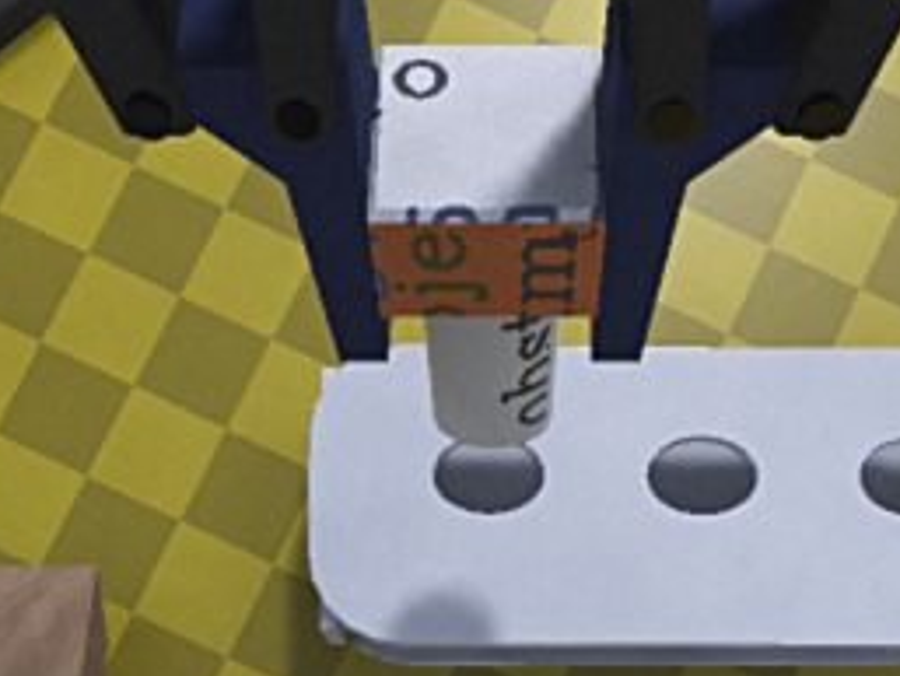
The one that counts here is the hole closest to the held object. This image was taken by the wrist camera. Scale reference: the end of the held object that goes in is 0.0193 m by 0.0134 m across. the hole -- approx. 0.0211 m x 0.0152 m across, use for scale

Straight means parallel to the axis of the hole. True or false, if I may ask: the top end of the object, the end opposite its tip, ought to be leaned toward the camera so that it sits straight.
True
